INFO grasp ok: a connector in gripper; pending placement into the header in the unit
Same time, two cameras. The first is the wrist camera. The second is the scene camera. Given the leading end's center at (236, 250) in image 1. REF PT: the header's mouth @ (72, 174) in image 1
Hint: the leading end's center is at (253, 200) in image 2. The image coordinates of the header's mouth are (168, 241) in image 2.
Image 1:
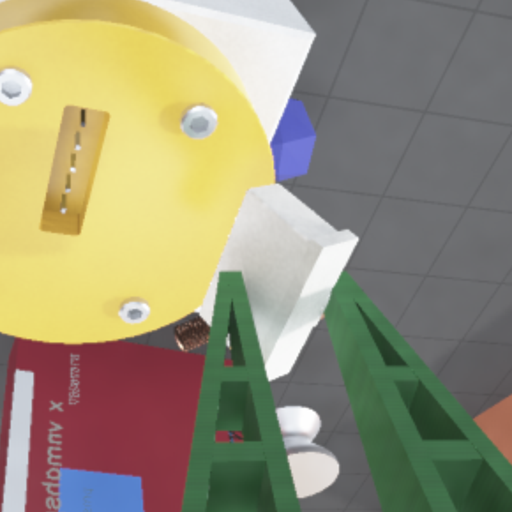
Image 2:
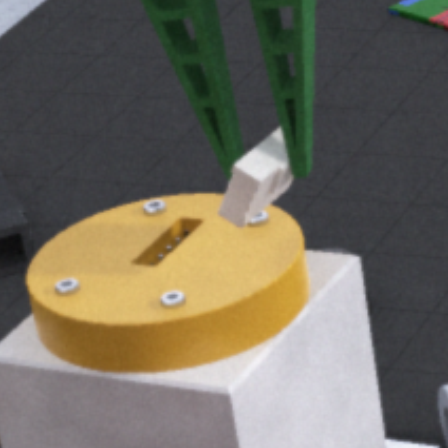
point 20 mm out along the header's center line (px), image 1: (71, 258)
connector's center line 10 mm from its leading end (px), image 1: (281, 293)
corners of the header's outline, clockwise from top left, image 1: (64, 103), (111, 112), (79, 236), (38, 230)
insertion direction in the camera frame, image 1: [-0.10, -0.58, 0.81]
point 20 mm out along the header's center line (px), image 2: (154, 164)
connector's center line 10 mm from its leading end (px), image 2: (267, 167)
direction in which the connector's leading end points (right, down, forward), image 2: [-0.31, 0.72, 0.62]
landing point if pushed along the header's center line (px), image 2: (261, 251)
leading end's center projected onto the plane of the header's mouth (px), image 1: (220, 199)
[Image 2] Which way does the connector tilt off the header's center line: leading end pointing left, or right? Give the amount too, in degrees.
25° left
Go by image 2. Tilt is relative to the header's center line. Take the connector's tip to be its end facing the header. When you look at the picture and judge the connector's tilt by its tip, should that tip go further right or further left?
The tip should go further right.
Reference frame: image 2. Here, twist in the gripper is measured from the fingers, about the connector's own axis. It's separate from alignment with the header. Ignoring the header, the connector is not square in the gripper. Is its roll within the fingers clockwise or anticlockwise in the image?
Clockwise
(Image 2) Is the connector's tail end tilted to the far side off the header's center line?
no
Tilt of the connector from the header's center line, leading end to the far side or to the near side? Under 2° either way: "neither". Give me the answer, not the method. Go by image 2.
far side
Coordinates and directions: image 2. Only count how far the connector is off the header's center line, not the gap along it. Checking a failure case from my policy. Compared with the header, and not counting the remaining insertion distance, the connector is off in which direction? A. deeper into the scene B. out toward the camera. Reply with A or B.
B
